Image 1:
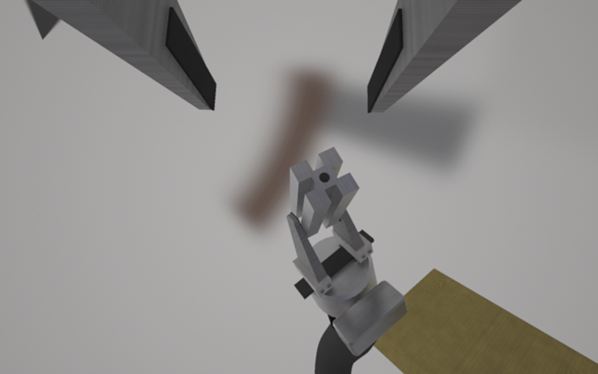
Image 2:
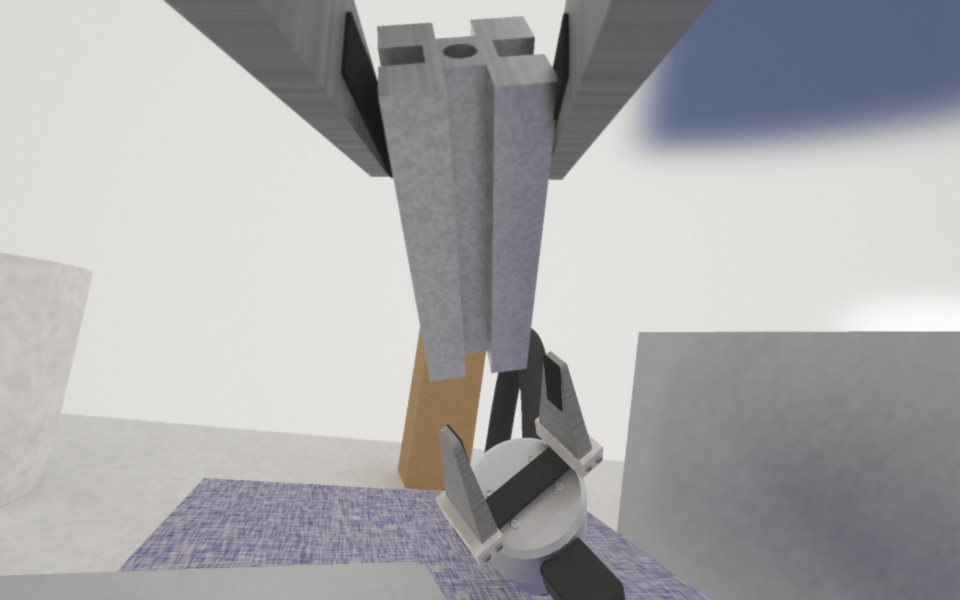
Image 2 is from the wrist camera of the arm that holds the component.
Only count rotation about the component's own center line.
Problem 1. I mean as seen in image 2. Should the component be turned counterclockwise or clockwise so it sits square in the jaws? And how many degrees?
10.4° clockwise
